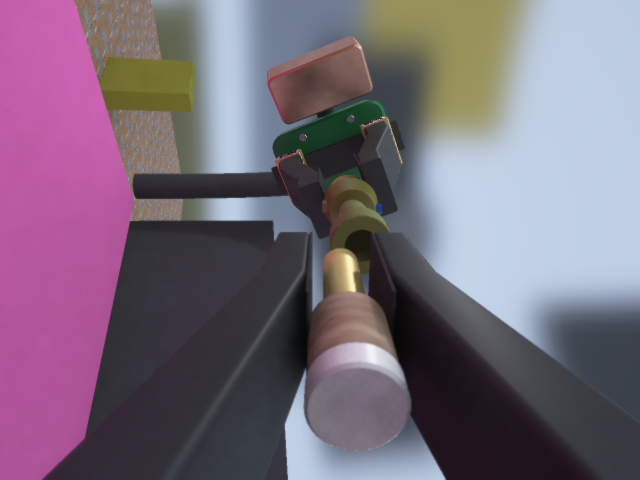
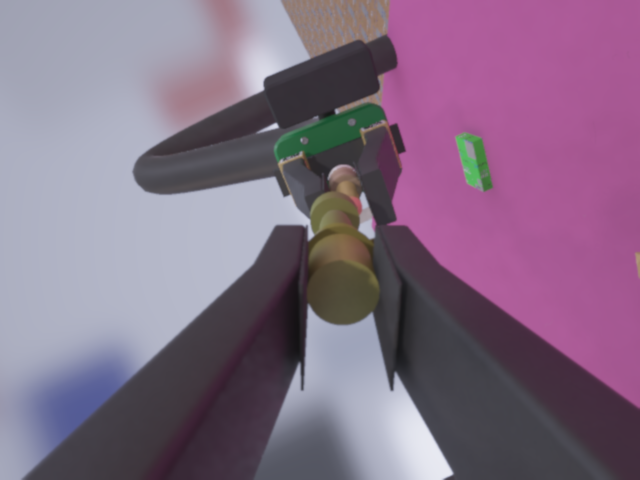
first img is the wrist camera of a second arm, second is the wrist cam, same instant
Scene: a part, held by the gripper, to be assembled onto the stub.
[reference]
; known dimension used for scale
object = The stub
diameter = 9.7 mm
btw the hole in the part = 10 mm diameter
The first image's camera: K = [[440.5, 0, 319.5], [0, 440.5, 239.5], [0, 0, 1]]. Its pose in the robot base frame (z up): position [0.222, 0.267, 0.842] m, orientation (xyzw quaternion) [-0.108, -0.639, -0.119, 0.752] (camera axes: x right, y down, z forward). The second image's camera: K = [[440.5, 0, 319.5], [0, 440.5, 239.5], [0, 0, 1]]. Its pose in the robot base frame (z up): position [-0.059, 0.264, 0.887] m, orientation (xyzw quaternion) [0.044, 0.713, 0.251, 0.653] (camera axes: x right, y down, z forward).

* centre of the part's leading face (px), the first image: (361, 246)
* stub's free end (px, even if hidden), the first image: (340, 262)
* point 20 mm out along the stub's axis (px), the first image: (337, 239)
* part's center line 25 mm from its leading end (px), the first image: (355, 222)
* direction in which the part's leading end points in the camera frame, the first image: [0.00, 0.32, -0.95]
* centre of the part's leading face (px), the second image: (334, 214)
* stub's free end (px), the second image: (351, 209)
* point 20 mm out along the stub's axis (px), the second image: (354, 223)
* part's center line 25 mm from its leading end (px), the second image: (336, 234)
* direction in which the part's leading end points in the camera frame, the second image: [0.00, -0.33, 0.95]
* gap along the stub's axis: 0.0071 m
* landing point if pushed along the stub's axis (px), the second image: (333, 209)
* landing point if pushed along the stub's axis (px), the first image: (363, 254)
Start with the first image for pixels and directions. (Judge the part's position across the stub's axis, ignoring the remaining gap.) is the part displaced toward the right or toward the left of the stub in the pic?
toward the right
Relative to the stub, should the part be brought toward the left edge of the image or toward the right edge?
It should be brought toward the left edge.
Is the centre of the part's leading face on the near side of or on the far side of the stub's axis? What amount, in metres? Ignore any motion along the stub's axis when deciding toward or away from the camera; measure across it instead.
0.0010 m to the near side
